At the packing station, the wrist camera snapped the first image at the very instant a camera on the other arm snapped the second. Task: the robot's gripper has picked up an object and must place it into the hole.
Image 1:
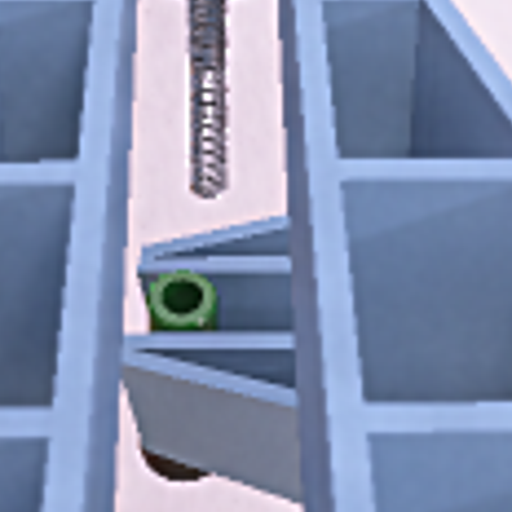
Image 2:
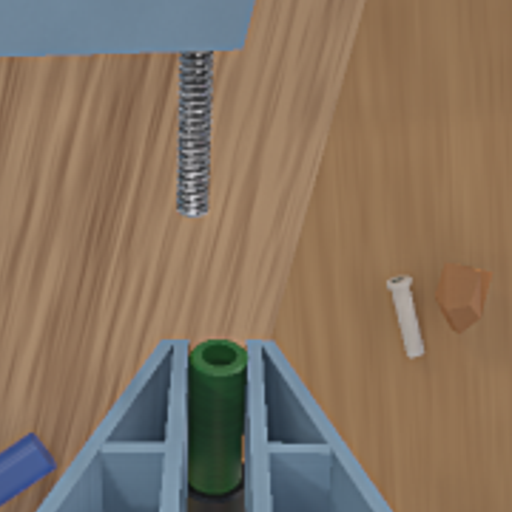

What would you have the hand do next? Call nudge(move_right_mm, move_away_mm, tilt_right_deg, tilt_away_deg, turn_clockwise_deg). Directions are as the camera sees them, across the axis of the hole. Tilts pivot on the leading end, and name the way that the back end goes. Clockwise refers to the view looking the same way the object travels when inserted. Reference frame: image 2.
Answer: nudge(4.0, 3.7, 0, 0, 0)
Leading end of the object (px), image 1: [208, 185]
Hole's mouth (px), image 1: [182, 296]
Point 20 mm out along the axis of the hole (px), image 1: [180, 181]
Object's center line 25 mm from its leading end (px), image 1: [207, 12]
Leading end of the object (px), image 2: [192, 210]
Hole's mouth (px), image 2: [219, 355]
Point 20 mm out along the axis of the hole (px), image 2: [224, 229]
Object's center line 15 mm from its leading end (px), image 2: [195, 96]
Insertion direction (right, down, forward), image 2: [-0.06, 0.79, 0.61]
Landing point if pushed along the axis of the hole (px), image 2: [188, 371]
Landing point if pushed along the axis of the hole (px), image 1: [208, 331]
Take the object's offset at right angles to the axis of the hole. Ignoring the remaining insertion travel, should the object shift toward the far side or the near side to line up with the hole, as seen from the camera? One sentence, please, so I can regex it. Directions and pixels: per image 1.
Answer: It should shift toward the far side.
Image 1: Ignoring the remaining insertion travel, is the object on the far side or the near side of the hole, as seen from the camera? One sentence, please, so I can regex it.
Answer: It is on the near side.
